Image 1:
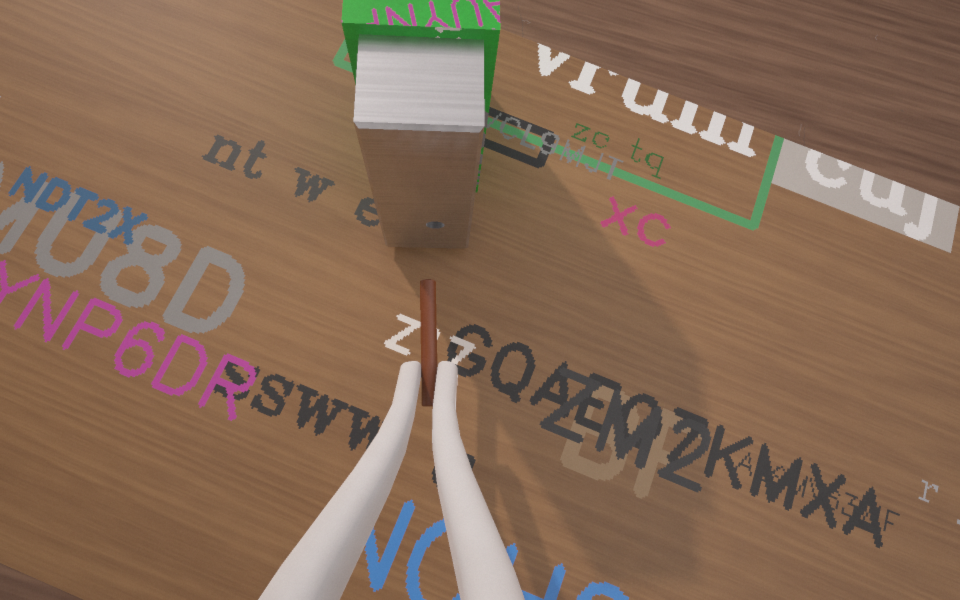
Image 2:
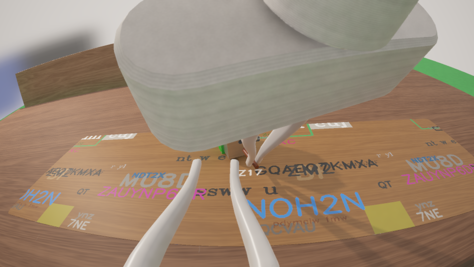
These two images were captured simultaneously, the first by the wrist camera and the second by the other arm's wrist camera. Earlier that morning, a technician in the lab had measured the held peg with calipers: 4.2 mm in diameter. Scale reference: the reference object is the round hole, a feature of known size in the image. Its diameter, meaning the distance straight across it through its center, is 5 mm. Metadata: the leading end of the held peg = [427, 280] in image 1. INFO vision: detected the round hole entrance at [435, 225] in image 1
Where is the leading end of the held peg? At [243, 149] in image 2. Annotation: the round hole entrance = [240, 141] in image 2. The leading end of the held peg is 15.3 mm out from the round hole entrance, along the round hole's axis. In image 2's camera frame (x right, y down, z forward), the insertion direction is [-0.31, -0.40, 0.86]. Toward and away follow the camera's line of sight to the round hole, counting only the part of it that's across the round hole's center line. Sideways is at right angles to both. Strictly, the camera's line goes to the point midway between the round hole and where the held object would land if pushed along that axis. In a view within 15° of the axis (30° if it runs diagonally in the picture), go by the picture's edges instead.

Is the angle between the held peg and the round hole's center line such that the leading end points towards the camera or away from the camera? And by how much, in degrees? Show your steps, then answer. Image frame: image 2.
If it were straight, the held peg would be seen about 34° from end-on
It's seen about 39° from end-on
Its rear end leans 39 - 34 = 5° away from the camera, so its leading end points towards the camera
Answer: towards, 5 deg

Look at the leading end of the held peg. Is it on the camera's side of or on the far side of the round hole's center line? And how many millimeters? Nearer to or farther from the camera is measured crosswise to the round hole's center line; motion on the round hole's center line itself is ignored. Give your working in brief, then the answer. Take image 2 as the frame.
Image 2: leading end at [243, 149], round hole at [240, 141]
Image 1: leading end at [427, 280], round hole at [435, 225]
Let g be the gap along the axis, d the offset away from image 2's camera, and s the offset to the right in image 2
s ≈ -2.1 mm
In image 2 it looks 8.6 mm out along the axis: 0.54 g + 0.84 d + 0.01 s = 8.6
In image 1 it looks 14.7 mm out along the axis: 0.93 g + 0.33 d - 0.18 s = 14.7
Solving: g = 15.2 mm, d = 0.5 mm
Answer: far side, 0.5 mm

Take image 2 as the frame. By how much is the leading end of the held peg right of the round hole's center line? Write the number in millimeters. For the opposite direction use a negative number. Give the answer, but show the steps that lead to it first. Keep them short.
Leading end at [243, 149], round hole at [240, 141]
Gap along the axis ≈ 15.3 mm
Pushed straight in, it lands at [239, 143]
Its miss has a component of 1.9 px left
Scale that way ≈ 0.92 px/mm
Offset = 1.9 / 0.92 = 2.1 mm
Answer: -2.1
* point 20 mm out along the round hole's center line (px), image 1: [433, 296]
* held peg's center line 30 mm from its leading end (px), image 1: [429, 395]
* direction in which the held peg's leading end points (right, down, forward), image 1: [-0.03, -0.98, 0.19]
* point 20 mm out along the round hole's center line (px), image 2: [246, 150]
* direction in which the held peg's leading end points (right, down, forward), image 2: [-0.35, -0.45, 0.82]
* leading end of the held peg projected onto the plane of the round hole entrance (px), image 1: [429, 226]

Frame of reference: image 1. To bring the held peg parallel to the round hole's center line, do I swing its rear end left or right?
left

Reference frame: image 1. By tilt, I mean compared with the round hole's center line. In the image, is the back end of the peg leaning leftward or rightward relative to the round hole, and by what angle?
Rightward, 2°

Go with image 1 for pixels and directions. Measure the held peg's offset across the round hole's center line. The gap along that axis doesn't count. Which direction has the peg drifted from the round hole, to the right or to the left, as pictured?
It has drifted to the left.

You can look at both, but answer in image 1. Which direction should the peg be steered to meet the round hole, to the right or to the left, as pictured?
It should be steered to the right.
